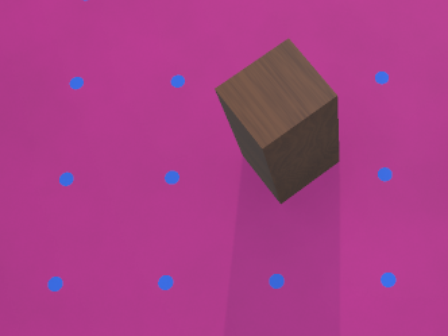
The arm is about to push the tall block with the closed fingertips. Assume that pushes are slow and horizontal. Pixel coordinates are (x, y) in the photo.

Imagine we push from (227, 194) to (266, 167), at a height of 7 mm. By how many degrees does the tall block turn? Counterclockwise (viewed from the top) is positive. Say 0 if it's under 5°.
0
